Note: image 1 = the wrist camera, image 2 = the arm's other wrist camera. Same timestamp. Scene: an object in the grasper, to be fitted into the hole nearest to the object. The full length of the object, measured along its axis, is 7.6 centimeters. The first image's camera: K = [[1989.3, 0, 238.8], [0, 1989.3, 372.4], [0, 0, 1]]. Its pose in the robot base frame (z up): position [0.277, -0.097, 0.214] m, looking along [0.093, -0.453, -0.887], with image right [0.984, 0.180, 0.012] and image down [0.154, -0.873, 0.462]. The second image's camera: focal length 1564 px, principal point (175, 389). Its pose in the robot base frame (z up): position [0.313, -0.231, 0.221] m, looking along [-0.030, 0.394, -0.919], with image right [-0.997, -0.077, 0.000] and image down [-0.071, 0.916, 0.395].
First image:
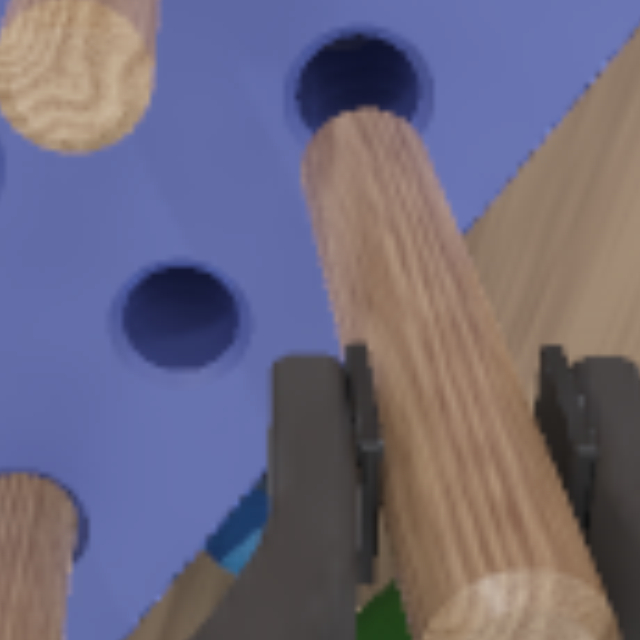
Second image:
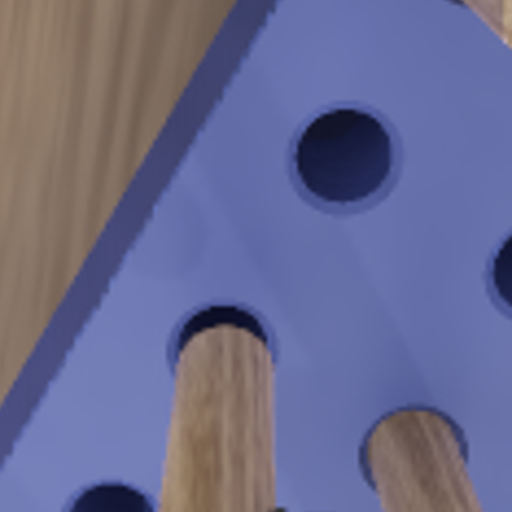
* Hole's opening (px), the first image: (358, 99)
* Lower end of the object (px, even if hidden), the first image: (362, 163)
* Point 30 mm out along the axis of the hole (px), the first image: (382, 225)
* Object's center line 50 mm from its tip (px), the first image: (450, 437)
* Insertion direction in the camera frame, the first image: [-0.01, -0.46, 0.89]
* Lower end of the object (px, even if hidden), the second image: (225, 366)
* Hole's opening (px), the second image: (222, 352)
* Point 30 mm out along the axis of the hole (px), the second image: (230, 453)
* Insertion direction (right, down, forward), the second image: [0.00, -0.40, 0.92]
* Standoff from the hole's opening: 10.5 mm
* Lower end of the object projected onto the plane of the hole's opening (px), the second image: (223, 334)
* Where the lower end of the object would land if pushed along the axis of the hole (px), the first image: (355, 122)
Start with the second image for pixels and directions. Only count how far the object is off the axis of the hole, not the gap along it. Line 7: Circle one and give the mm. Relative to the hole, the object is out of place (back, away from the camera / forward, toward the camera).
Forward, toward the camera, 2.4 mm
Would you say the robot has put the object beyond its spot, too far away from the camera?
No
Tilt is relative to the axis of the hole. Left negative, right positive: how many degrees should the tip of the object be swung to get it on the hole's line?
-3°
